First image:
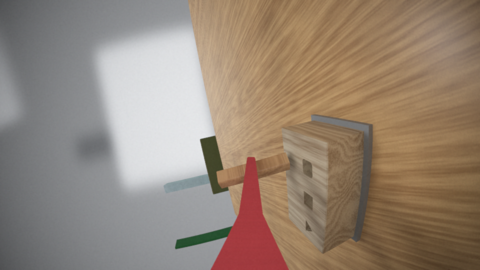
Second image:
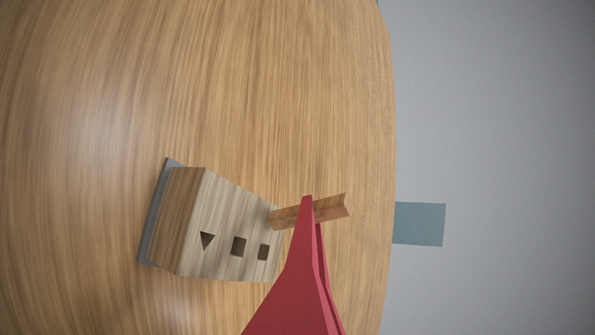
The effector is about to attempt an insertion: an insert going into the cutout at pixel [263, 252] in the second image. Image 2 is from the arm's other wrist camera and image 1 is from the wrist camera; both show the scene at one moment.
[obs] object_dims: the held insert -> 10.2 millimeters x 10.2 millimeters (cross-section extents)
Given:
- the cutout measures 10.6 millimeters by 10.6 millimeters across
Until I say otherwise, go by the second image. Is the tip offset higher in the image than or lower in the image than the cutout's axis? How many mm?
Higher, 20.3 mm
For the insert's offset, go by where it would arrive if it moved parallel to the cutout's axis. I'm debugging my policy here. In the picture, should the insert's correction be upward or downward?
Downward
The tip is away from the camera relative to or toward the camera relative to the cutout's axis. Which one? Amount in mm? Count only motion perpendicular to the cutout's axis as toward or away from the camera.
Away, 0.5 mm
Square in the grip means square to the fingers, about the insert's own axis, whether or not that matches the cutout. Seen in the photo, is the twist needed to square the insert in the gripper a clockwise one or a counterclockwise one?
It's a counterclockwise twist.
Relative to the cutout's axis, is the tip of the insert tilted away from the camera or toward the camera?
Away
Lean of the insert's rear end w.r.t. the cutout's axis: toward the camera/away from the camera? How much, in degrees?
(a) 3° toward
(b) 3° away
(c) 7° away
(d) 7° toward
d
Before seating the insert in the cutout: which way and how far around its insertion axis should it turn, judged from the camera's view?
counterclockwise 36°
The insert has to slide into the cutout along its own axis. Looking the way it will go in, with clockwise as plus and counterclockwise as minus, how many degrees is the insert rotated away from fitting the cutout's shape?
+36°
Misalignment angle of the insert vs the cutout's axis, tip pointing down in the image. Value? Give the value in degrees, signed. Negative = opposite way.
15
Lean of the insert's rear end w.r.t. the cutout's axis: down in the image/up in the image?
Up
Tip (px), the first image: x=287, y=160
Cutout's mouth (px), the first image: x=307, y=168
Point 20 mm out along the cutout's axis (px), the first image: x=278, y=178
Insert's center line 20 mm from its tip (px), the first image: x=260, y=169
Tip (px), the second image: x=273, y=220
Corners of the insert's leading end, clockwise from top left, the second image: x=272, y=209, x=281, y=221, x=275, y=232, x=266, y=220
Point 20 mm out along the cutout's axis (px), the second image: x=291, y=258
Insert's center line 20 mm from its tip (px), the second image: x=301, y=215
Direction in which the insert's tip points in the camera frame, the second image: [-0.83, 0.28, 0.49]
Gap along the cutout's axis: 2.7 mm
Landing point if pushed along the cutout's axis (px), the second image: x=270, y=220
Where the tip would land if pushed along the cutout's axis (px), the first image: x=291, y=159
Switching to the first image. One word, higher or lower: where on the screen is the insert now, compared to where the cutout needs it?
higher
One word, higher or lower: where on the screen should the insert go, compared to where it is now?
lower
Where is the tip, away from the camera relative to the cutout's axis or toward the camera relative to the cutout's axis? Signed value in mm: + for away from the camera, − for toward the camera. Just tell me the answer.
18.4
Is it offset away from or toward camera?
Away
